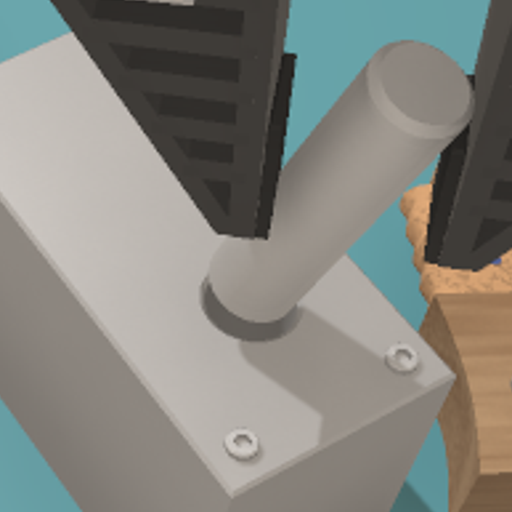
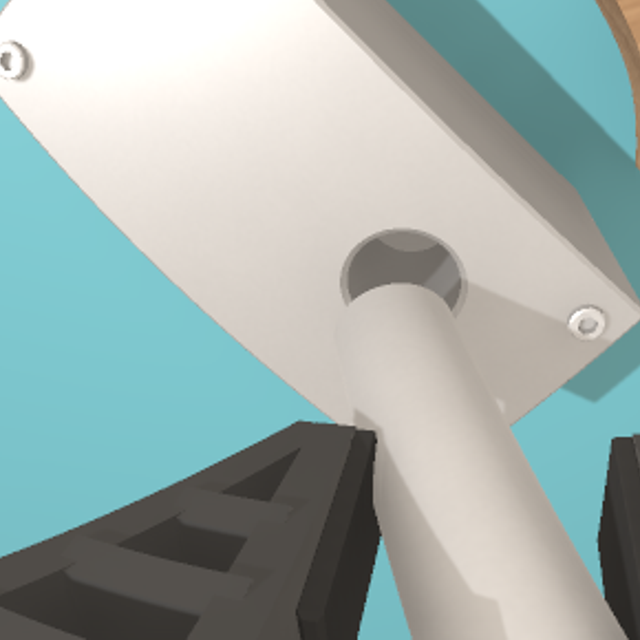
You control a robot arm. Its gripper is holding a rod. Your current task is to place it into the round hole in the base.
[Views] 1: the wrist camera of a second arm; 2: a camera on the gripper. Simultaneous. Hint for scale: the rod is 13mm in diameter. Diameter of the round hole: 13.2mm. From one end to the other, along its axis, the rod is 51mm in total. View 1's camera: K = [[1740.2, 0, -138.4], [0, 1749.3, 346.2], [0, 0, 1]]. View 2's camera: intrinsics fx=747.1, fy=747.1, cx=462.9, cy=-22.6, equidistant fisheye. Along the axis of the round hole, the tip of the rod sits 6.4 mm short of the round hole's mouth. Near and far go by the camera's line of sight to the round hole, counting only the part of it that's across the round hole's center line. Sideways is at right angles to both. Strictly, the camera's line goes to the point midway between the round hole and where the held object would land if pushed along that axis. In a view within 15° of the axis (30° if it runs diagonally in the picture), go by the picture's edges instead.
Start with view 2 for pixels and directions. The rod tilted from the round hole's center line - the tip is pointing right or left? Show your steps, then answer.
Tip at [392, 328]
30 mm back along its center line: [470, 533]
If it were straight, that would be at [373, 516]
The difference has a component of 99.7 px right
At about 13.55 px/mm, that's 99.7 / 13.55 = 7.4 mm
Its rear end leans asin(7.4 / 30) = 14° that way, so its tip points left
Final answer: left
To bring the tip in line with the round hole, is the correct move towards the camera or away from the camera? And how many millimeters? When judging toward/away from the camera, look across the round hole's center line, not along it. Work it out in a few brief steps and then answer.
View 2: tip at [392, 328], round hole at [403, 286]
View 1: tip at [250, 283], round hole at [251, 299]
Let g be the gap along the axis, d the offset away from view 2's camera, and s the offset to the right in view 2
s ≈ -0.7 mm
In view 2 it looks 4.8 mm out along the axis: 0.44 g + 0.9 d + 0.01 s = 4.8
In view 1 it looks 2.1 mm out along the axis: 0.6 g - 0.8 d - 0.01 s = 2.1
Solving: g = 6.4 mm, d = 2.2 mm
Final answer: 2.2 mm towards
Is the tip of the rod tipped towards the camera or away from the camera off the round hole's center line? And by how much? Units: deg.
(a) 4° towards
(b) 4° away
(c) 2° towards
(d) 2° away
a
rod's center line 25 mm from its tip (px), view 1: [328, 194]
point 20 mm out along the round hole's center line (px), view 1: [277, 212]
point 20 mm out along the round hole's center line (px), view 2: [395, 380]
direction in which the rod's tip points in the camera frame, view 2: [-0.27, -0.14, 0.95]
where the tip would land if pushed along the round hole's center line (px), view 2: [395, 301]
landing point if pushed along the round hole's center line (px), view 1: [242, 309]
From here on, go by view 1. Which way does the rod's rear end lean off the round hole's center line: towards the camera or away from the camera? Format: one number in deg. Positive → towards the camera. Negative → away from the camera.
4
